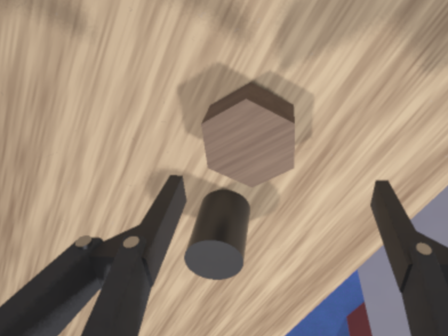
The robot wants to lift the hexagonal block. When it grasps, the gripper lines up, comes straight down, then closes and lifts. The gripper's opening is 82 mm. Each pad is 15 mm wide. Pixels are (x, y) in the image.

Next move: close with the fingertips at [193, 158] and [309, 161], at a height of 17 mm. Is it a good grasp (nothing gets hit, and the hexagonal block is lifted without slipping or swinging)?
Yes
